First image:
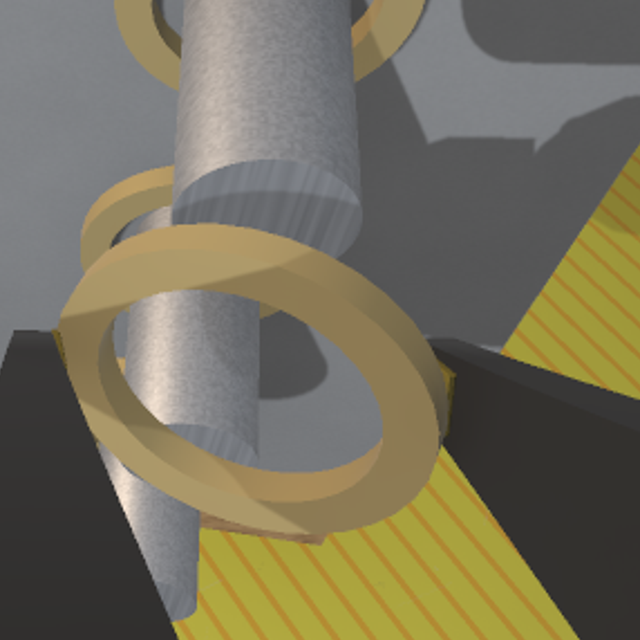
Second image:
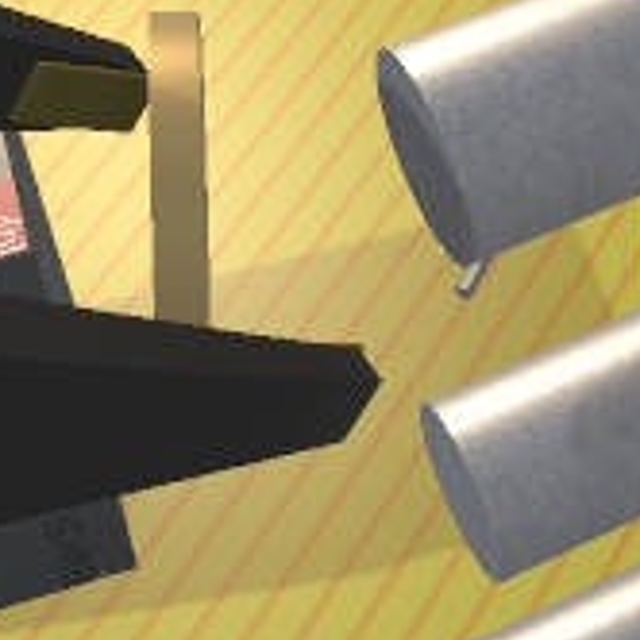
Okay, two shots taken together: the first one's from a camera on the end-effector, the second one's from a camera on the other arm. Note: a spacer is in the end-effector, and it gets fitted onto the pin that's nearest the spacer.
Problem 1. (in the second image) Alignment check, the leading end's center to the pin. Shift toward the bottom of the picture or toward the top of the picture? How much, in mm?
down, 0.6 mm
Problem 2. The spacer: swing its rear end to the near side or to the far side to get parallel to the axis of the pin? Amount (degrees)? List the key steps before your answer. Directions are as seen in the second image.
If it were straight, the spacer would be seen about 83° from end-on
It's seen about 89° from end-on
Its rear end leans 89 - 83 = 6° to the far side, so its leading end points to the near side
So: near side, 6 degrees
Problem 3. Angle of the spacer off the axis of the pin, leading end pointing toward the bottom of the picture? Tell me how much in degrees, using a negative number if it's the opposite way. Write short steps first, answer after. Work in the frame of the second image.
Leading end at [205, 238]
10 mm back along its center line: [91, 242]
If it were straight, that would be at [99, 280]
The difference has a component of 37.9 px toward the top of the picture
At about 11.24 px/mm, that's 37.9 / 11.24 = 3.4 mm
Its rear end leans asin(3.4 / 10) = 20° that way, so its leading end points toward the bottom of the picture
So: 20
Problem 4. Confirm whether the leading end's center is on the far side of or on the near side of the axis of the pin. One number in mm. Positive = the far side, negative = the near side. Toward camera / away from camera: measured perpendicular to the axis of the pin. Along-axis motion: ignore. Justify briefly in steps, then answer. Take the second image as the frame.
The second image: leading end at [205, 238], pin at [423, 158]
The first image: leading end at [245, 373], pin at [264, 222]
Let g be the gap along the axis, d the offset away from the second image's camera, and s the offset downward in the second image
s ≈ -0.6 mm
In the second image it looks 20.8 mm out along the axis: 0.98 g + 0.21 d = 20.8
In the first image it looks -1.9 mm across the axis (right is positive): -0.76 d + 0.65 s = -1.9
Solving: g = 20.8 mm, d = 2.0 mm
So: 2.0
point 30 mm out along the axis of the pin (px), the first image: [263, 442]
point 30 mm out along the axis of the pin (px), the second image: [112, 281]
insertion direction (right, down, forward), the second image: [0.89, -0.35, 0.30]
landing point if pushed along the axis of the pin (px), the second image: [416, 154]
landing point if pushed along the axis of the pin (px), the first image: [247, 227]
